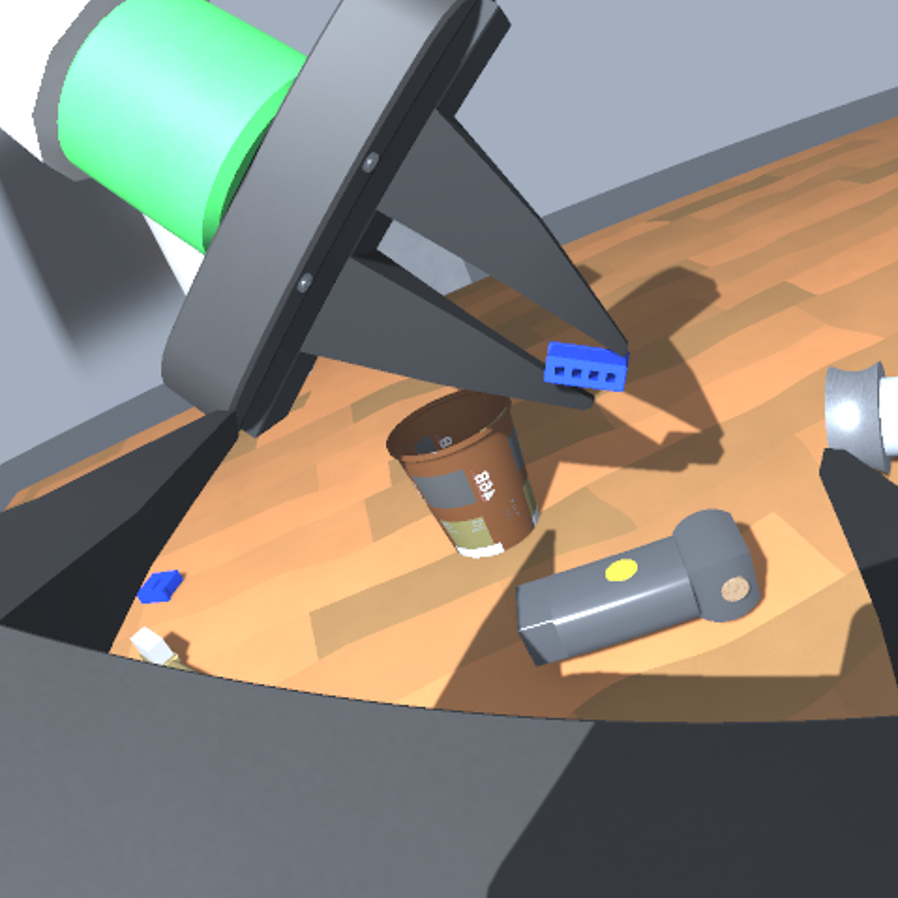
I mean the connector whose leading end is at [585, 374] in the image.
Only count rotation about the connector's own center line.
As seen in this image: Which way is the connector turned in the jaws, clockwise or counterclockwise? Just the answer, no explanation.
Counterclockwise

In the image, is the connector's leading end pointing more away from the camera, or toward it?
Toward
